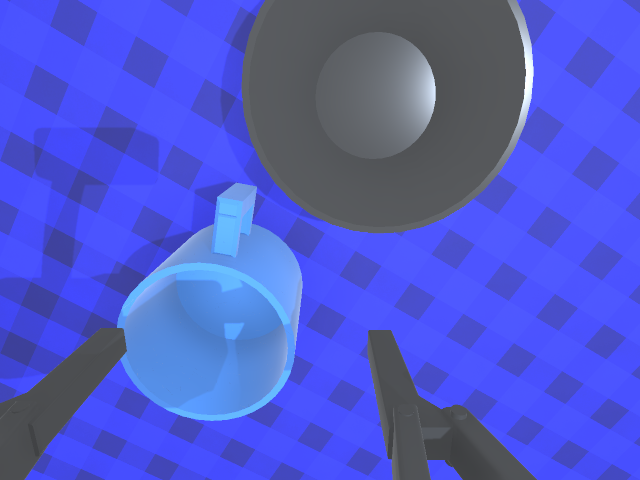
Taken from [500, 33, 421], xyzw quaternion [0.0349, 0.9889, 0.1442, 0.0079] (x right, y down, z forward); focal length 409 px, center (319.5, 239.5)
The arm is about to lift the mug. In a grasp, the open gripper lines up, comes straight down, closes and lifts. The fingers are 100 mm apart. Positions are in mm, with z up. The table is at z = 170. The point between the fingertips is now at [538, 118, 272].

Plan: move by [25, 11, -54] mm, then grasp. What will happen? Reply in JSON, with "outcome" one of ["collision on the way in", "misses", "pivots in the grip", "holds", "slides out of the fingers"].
{"outcome": "holds"}
